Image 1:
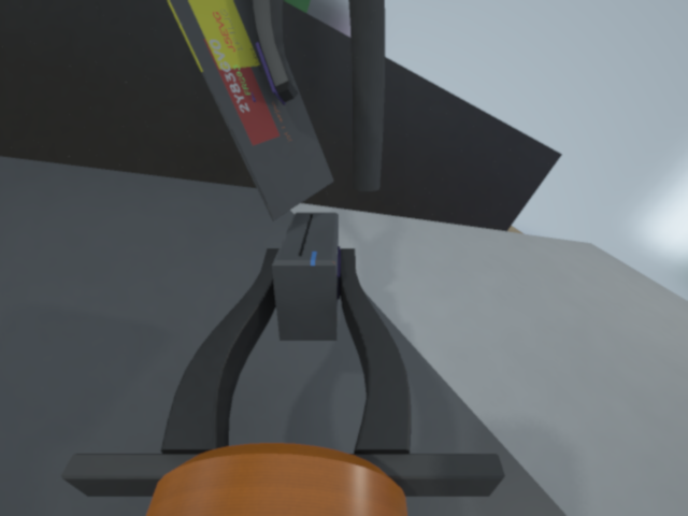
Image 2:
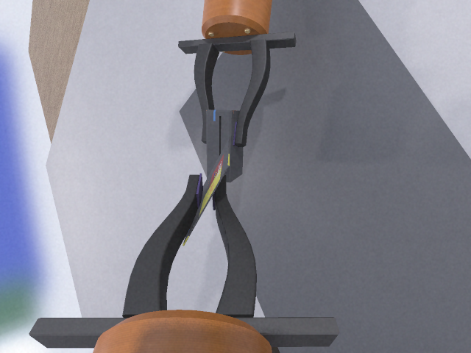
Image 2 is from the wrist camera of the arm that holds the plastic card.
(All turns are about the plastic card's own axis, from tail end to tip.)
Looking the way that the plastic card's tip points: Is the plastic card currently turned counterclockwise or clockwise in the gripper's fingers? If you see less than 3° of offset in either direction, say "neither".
Clockwise
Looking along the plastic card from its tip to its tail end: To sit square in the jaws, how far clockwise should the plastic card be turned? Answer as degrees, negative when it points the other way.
28
